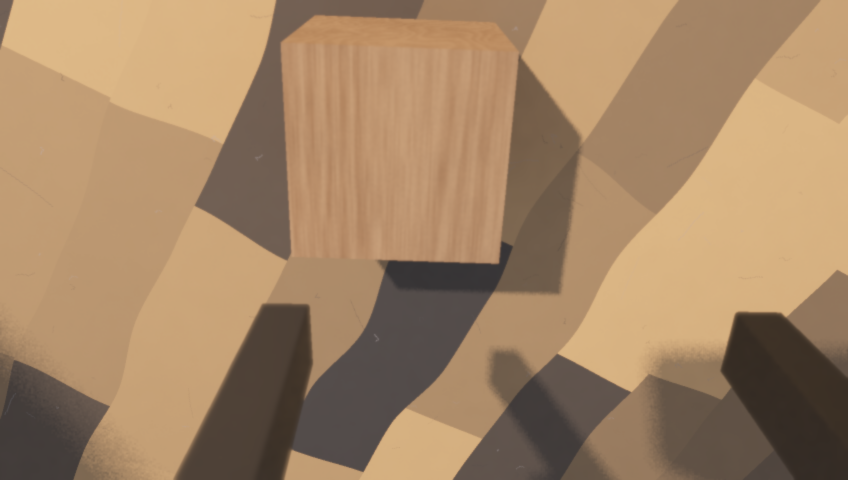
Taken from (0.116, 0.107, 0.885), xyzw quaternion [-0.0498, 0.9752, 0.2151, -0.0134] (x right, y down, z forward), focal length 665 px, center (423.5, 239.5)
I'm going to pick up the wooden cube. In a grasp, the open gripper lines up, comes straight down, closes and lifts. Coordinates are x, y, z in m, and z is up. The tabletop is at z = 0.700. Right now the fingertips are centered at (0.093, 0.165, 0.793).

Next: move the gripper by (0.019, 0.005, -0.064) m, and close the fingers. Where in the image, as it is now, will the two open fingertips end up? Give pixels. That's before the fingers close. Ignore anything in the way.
(272, 203) and (541, 208)

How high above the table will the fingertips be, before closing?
0.029 m

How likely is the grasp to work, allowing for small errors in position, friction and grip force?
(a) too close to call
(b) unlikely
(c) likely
c

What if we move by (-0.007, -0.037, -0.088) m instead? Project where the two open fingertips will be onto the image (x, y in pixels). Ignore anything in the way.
(391, 33) and (652, 39)

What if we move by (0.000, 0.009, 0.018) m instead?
(290, 459) and (761, 466)

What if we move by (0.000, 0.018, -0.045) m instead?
(337, 294) and (625, 300)

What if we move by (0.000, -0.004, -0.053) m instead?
(346, 195) and (637, 201)

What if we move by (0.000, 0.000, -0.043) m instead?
(340, 227) and (645, 233)

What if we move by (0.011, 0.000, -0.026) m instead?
(272, 258) and (616, 265)

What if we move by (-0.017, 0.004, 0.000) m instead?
(416, 366) and (821, 373)
